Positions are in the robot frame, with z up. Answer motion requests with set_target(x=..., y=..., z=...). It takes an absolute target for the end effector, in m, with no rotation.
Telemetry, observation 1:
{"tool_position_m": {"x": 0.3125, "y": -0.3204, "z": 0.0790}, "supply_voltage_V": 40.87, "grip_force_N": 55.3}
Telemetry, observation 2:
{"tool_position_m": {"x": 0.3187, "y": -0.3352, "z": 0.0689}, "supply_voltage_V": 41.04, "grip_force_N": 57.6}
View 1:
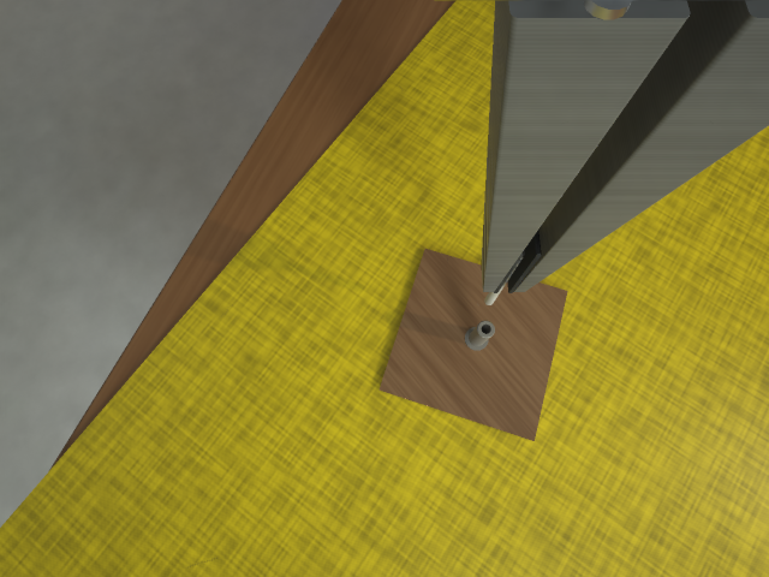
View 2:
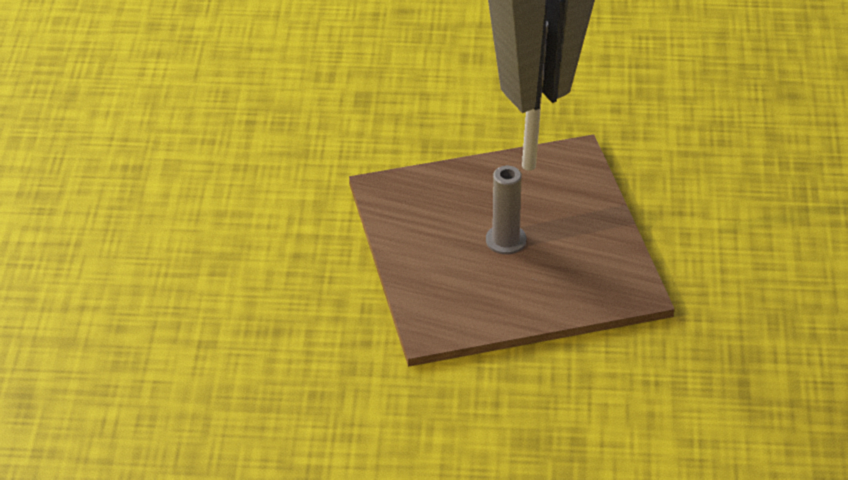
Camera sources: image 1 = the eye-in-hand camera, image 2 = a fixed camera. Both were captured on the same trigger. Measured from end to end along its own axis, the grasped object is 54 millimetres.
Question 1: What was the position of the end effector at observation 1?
{"x": 0.3125, "y": -0.3204, "z": 0.0790}
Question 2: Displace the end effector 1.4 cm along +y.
set_target(x=0.3187, y=-0.3212, z=0.0689)
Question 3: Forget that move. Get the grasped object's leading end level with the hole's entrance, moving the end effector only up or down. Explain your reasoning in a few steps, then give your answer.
Now at {"x": 0.3187, "y": -0.3352, "z": 0.0689}
Move by {"x": 0.0000, "y": 0.0000, "z": -0.0111}
x: 0.3187 + 0.0000 = 0.3187
y: -0.3352 + 0.0000 = -0.3352
z: 0.0689 - 0.0111 = 0.0578
Answer: set_target(x=0.3187, y=-0.3352, z=0.0578)
